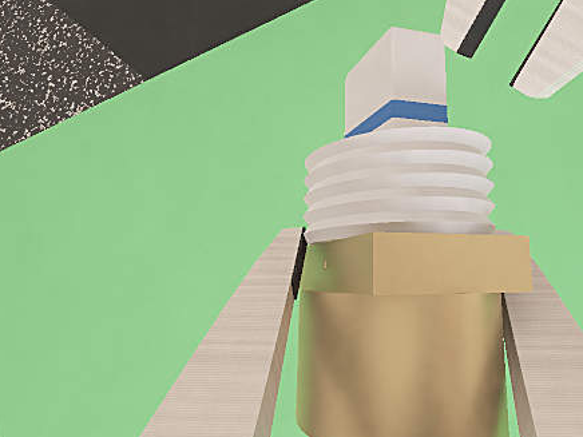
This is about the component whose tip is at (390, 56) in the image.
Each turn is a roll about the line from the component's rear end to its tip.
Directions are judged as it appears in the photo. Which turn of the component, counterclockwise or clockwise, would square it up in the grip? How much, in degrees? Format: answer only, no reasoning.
23° counterclockwise
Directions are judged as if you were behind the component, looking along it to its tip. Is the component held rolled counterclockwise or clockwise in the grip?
clockwise
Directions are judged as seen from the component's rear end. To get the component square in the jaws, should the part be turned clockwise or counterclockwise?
counterclockwise
